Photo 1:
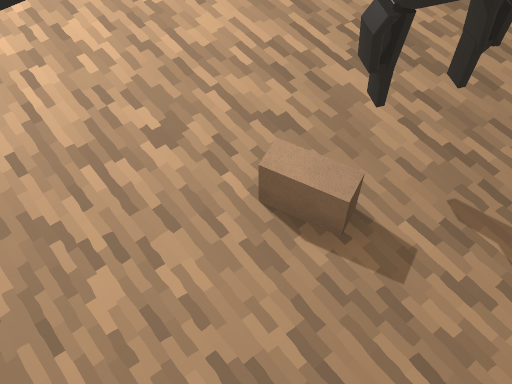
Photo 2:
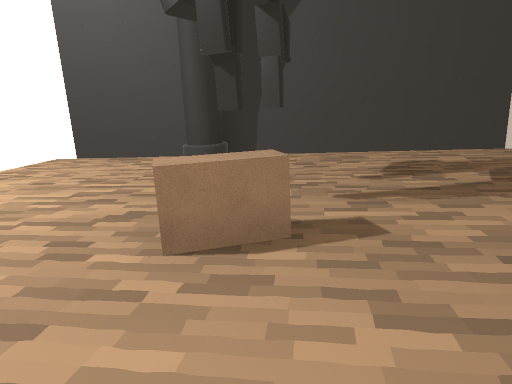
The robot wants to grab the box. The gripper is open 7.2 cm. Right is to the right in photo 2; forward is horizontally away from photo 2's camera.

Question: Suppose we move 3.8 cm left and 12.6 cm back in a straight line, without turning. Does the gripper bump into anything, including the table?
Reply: No
